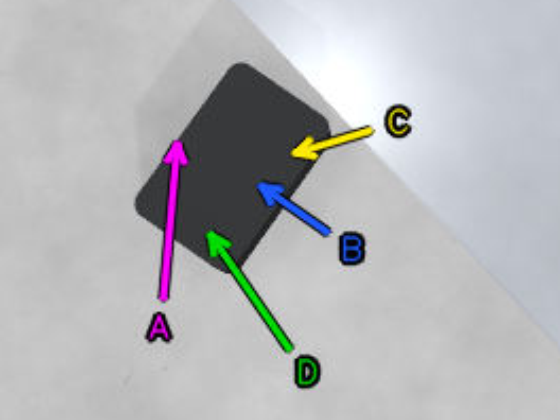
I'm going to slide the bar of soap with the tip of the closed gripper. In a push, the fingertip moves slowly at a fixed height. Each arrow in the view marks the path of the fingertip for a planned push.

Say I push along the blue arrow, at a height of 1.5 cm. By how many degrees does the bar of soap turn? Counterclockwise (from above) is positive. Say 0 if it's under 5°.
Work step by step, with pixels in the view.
The push goes from [326, 231] to [261, 186].
In the view, it goes mostly left.
The center of mass is at [235, 169].
The push's line passes through the center of mass.
Pushing left, through the center of mass, slides it with almost no turn.
Answer: 0
